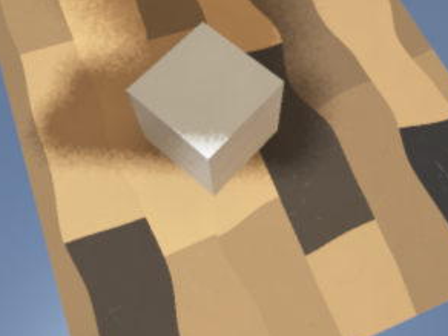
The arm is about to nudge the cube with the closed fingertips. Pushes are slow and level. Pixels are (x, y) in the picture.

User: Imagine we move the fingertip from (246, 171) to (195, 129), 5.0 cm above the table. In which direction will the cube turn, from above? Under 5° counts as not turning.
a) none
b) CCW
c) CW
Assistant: c

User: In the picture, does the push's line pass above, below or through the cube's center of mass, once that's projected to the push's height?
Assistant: Below it

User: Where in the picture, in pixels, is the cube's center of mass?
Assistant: (208, 112)

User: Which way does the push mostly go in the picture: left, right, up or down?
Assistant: left
